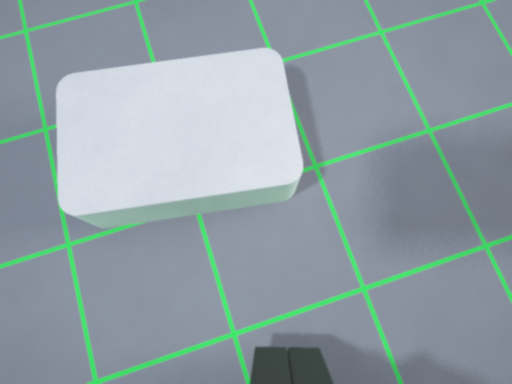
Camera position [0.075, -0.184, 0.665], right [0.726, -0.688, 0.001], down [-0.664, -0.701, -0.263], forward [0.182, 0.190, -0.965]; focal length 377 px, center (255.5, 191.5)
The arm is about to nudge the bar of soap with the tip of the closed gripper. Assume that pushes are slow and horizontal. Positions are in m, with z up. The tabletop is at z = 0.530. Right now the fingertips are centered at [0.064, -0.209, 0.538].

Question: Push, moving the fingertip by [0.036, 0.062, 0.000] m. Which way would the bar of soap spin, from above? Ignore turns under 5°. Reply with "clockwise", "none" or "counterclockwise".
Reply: counterclockwise
